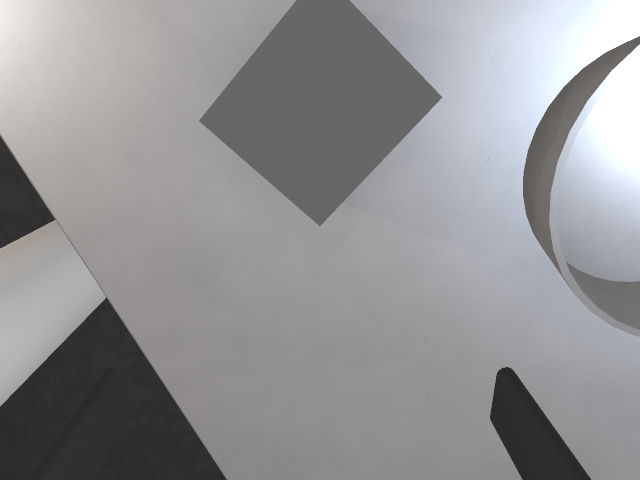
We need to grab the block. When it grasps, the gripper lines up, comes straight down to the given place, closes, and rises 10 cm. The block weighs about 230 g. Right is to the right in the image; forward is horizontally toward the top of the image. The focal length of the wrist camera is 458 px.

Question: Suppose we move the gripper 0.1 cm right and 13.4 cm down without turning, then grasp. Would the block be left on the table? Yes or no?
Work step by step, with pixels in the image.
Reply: Open fingertips: (241, 208) and (385, 209)
Their height above the table: 3.7 cm
Way in: clear.
The fingers overlap it by 2.1 cm from their tips.
They meet a corner or a slope.
That's too steep for friction to hold.
Answer: Yes

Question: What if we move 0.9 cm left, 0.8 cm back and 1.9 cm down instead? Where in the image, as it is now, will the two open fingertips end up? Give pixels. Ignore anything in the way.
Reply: (123, 373) and (418, 373)

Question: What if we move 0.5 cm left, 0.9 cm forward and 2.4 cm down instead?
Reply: (137, 293) and (434, 294)
